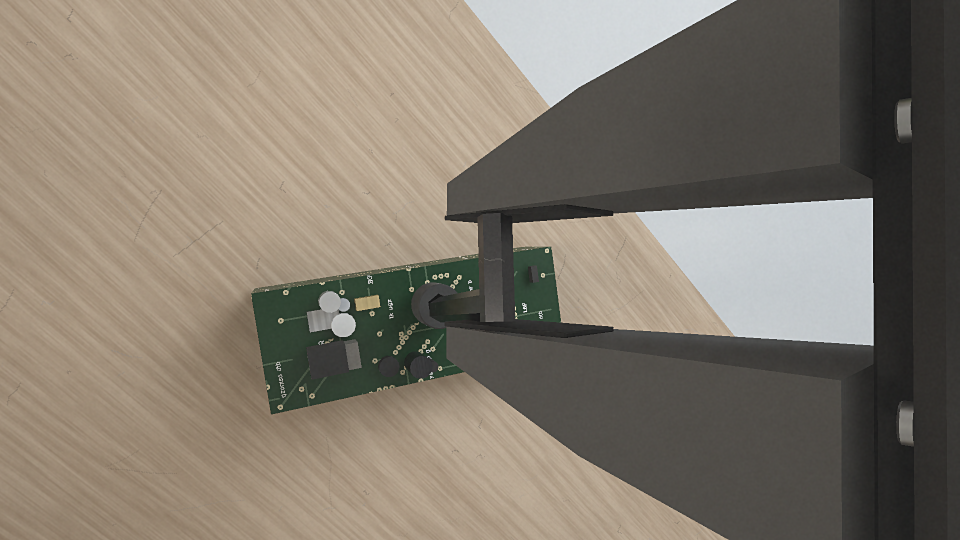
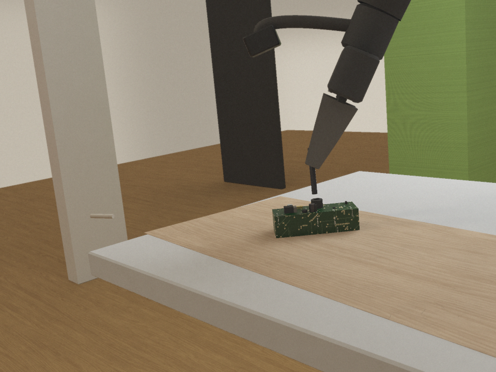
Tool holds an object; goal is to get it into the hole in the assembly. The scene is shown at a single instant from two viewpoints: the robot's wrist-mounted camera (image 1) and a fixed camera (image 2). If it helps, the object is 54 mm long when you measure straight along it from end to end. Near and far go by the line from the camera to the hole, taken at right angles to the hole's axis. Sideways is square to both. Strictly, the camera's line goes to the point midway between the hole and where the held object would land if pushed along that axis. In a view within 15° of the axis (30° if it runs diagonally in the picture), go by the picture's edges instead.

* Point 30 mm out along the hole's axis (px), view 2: (314, 173)

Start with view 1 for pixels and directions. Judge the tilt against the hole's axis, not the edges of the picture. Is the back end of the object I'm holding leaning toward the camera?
Yes.
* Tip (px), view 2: (314, 194)
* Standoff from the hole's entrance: 6.2 mm
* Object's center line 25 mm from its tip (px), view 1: (463, 307)
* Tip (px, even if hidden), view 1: (439, 309)
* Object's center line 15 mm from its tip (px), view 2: (313, 181)
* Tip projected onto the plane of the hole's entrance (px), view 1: (434, 307)

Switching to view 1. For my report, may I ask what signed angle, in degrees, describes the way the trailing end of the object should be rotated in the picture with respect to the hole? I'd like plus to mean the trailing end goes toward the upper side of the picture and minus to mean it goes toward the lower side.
-6°

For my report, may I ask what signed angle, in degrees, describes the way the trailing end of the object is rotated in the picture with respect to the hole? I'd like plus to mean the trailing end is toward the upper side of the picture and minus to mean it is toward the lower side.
+6°

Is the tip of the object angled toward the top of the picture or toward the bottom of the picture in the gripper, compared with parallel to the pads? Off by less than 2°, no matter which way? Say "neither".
Down
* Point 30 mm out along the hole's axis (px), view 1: (471, 317)
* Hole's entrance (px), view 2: (316, 199)
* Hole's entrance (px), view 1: (440, 306)

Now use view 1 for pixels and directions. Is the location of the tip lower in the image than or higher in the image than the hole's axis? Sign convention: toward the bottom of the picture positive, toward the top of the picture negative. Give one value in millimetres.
0.8

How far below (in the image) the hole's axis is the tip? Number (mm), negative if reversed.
0.8

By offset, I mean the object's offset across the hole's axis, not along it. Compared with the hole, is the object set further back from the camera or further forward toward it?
Further forward

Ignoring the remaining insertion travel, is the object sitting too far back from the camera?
No.

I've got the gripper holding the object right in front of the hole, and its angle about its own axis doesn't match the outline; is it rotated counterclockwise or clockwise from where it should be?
It's rotated 9° clockwise from where it should be.

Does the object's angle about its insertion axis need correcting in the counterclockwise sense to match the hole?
Yes.
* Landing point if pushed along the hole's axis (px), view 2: (315, 199)
